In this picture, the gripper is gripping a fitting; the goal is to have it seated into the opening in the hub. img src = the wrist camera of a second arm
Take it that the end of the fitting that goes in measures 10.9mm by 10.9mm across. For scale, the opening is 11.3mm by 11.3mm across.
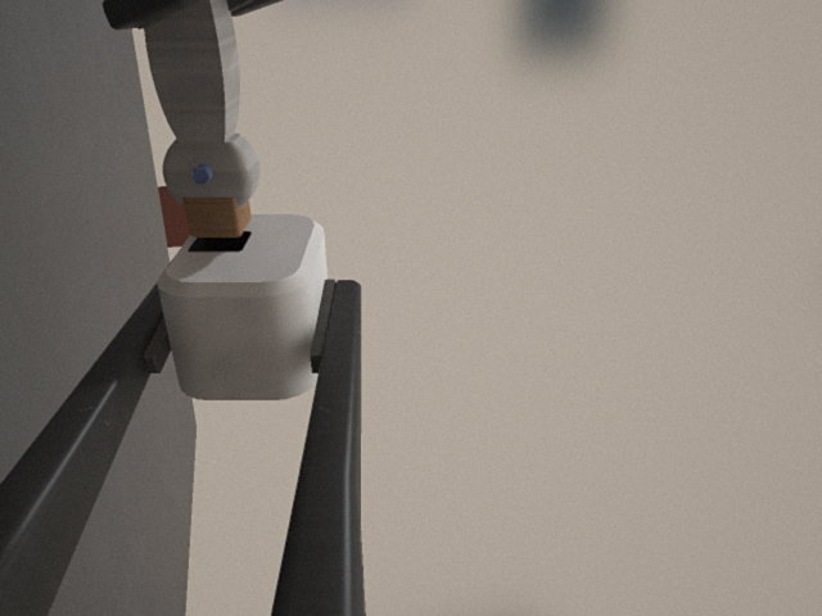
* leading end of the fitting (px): (221, 227)
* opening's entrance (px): (220, 241)
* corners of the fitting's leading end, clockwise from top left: (204, 218), (251, 219), (239, 237), (190, 237)
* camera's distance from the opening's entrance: 14.3 cm
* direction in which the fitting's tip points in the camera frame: [0.00, 0.87, 0.49]
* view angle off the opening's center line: 67 degrees
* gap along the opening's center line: 1.9 mm
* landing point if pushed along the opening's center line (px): (222, 236)

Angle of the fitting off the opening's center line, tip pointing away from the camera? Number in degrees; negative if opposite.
0

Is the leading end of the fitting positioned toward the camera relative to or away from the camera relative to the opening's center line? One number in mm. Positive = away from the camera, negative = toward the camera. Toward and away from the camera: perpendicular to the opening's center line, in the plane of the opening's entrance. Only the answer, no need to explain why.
2.7

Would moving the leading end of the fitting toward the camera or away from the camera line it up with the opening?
toward

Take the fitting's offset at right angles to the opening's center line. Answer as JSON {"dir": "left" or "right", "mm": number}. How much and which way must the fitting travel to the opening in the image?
{"dir": "left", "mm": 0.6}

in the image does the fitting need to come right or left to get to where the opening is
left

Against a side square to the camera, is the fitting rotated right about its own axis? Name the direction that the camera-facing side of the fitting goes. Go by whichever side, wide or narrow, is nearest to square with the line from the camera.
no

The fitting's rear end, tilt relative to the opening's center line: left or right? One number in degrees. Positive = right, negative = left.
0
